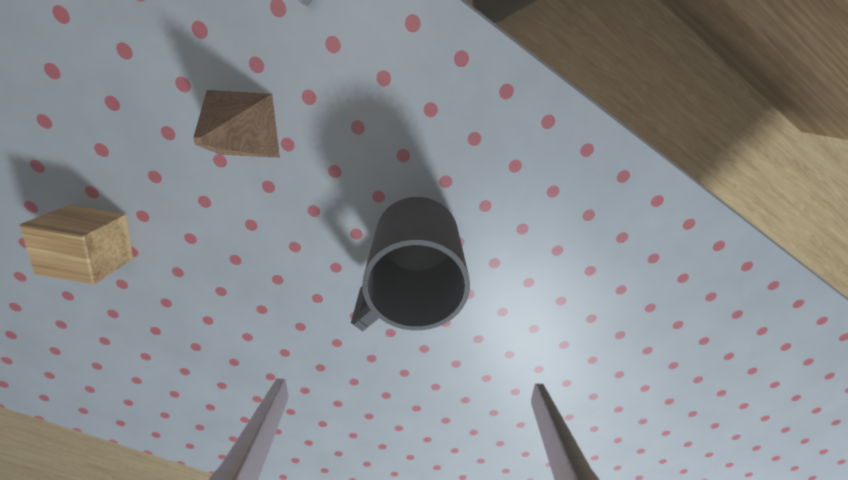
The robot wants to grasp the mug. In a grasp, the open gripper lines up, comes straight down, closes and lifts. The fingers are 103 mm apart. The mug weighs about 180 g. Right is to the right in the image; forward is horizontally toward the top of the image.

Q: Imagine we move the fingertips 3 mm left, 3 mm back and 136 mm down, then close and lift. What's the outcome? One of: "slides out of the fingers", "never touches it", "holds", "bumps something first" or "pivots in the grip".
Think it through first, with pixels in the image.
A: Open fingertips: (343, 246) and (477, 249)
Their height above the table: 35 mm
Way in: clear.
The fingers overlap it by 46 mm from their tips.
Width at the pads: 69 mm
Once gripped, the pads press on it head-on.
Weight: about 180 g
Center of mass: (411, 259), 12 mm horizontally from the middle of where it's gripped
The pads can hold that.
Answer: holds
